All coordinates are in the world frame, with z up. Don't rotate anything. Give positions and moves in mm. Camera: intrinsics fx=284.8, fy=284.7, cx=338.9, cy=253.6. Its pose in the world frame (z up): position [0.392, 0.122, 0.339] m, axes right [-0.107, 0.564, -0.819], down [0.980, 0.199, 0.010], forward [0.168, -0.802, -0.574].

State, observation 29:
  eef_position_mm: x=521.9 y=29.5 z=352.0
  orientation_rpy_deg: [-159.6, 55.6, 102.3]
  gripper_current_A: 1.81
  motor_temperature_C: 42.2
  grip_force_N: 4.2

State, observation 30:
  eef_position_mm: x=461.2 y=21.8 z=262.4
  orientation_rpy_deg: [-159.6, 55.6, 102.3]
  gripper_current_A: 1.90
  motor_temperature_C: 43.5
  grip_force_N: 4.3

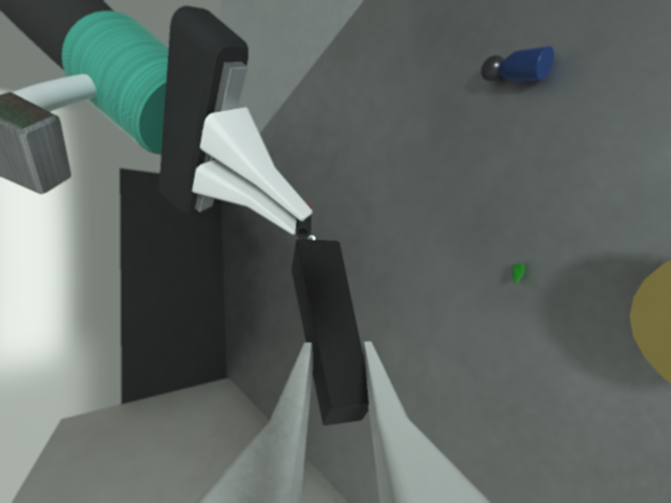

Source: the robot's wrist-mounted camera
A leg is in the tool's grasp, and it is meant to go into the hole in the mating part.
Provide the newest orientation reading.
[-159.6, 55.6, 102.3]
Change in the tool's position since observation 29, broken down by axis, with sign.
x=-60.7 y=-7.7 z=-89.6
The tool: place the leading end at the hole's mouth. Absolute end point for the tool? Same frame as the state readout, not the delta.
x=458.3 y=10.5 z=263.4
